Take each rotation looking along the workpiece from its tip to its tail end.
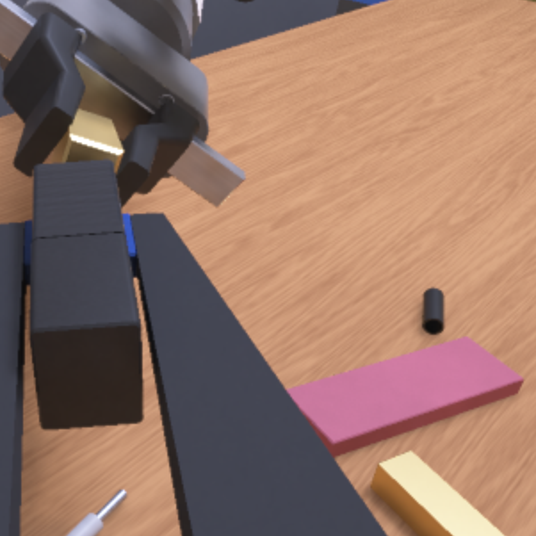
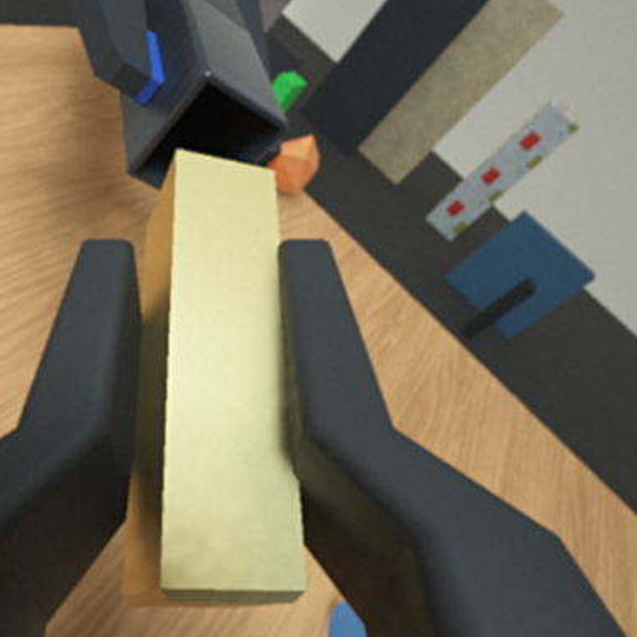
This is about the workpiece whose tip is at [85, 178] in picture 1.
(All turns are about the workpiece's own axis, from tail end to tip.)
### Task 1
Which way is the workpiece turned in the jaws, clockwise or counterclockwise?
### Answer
counterclockwise
